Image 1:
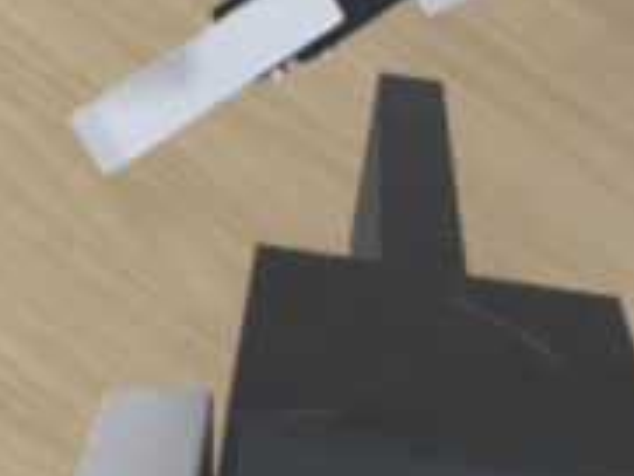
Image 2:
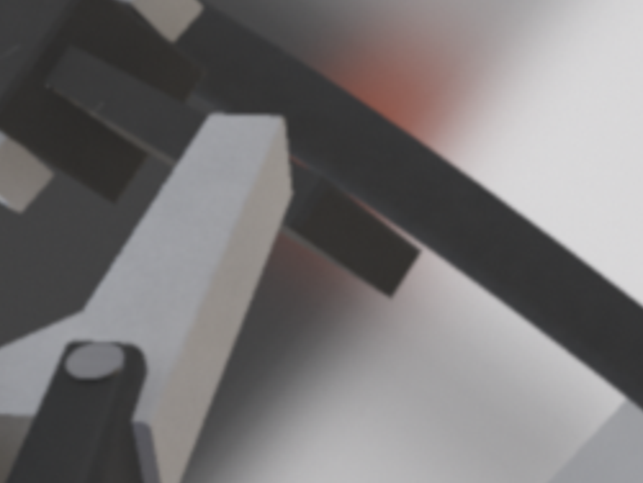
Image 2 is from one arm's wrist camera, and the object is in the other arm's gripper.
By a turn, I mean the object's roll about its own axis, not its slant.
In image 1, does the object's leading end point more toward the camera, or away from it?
Away

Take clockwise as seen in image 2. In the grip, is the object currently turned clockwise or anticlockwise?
Anticlockwise
